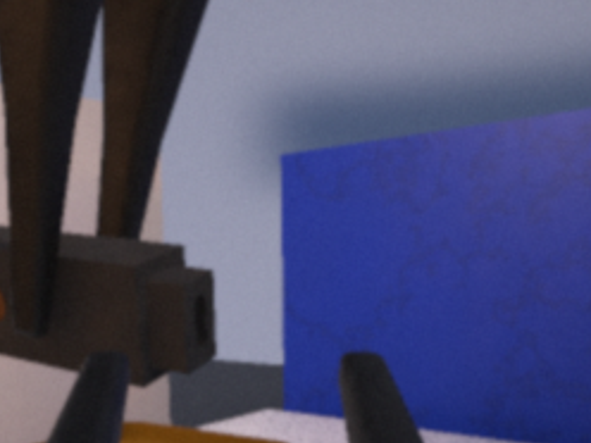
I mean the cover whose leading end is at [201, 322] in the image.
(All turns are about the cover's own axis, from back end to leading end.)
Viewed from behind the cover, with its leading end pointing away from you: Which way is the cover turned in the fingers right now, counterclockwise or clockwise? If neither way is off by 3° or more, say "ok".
Clockwise
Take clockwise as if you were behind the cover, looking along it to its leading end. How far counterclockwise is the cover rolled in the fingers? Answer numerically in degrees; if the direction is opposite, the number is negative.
-13
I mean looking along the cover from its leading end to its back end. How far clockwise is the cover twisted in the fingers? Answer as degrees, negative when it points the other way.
-13
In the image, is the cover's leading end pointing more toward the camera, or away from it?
Toward
